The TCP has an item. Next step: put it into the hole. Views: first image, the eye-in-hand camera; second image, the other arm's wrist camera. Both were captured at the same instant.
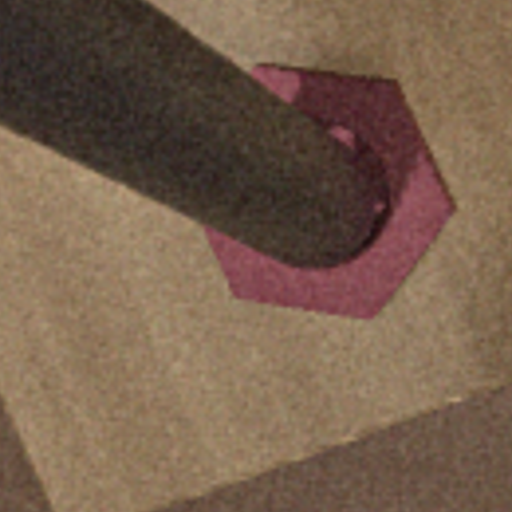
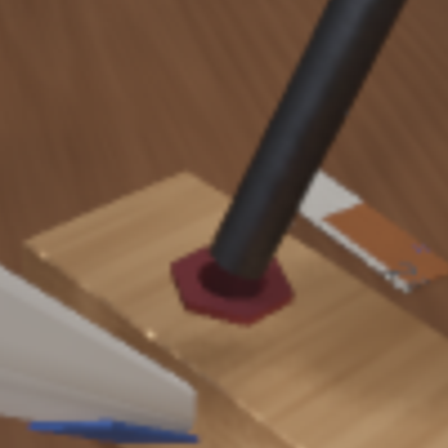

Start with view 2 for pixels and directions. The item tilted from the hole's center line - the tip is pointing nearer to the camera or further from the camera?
nearer
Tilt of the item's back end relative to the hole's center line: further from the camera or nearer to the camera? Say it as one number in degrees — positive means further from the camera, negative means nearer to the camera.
9
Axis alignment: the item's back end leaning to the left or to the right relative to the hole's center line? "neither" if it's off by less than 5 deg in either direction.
right
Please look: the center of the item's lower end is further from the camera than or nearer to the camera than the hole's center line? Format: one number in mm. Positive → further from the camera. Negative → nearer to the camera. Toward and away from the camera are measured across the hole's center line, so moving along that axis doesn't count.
0
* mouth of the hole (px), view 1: (312, 193)
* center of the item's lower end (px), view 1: (309, 201)
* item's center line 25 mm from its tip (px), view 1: (242, 161)
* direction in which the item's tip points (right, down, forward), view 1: [0.38, 0.24, 0.89]
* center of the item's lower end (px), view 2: (237, 260)
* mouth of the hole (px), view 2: (232, 277)
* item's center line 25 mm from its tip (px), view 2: (292, 150)
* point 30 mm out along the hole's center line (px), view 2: (249, 145)
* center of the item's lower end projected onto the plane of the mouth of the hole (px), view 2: (234, 279)
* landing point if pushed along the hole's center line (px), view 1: (319, 190)
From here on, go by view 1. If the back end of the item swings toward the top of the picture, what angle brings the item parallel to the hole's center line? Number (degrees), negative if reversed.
-19
